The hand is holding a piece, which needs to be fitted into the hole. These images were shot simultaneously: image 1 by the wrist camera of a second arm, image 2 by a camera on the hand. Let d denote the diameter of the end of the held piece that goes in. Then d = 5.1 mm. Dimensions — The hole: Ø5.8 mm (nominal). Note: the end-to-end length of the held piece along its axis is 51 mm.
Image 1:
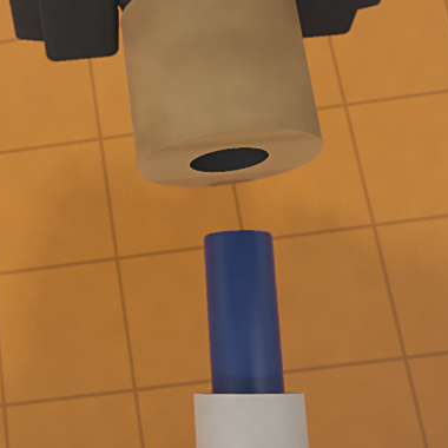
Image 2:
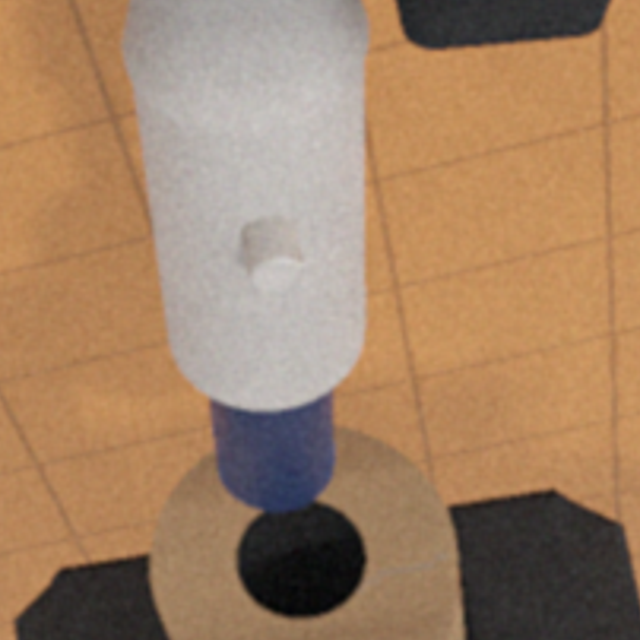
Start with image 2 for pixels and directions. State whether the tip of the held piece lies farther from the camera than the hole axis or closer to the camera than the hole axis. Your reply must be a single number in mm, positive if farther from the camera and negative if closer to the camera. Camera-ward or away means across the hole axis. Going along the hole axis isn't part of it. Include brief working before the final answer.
Image 2: tip at (275, 463), hole at (300, 558)
Image 1: tip at (237, 235), hole at (229, 160)
Let g be the gap along the axis, d the offset away from image 2's camera, and s the offset to the right in image 2
s ≈ -0.1 mm
In image 2 it looks 4.3 mm out along the axis: 0.37 g + 0.93 d = 4.3
In image 1 it looks 5.6 mm out along the axis: 0.96 g + 0.28 d - 0.03 s = 5.6
Solving: g = 5.1 mm, d = 2.6 mm
Answer: 2.6
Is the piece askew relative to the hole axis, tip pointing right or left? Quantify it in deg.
left, 4°
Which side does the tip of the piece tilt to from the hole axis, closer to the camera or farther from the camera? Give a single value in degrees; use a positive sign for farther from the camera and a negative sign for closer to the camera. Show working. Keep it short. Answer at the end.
If it were straight, the piece would be seen about 24° from end-on
It's seen about 29° from end-on
Its back end leans 29 - 24 = 5° farther from the camera, so its tip points closer to the camera
Answer: -5
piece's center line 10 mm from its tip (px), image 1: (246, 374)
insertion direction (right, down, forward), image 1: [-0.08, -0.94, 0.34]
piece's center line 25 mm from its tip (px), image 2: (250, 118)
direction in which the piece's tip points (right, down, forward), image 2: [0.21, 0.52, 0.82]
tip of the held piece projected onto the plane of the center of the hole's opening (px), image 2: (286, 507)
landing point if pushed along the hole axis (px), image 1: (227, 170)
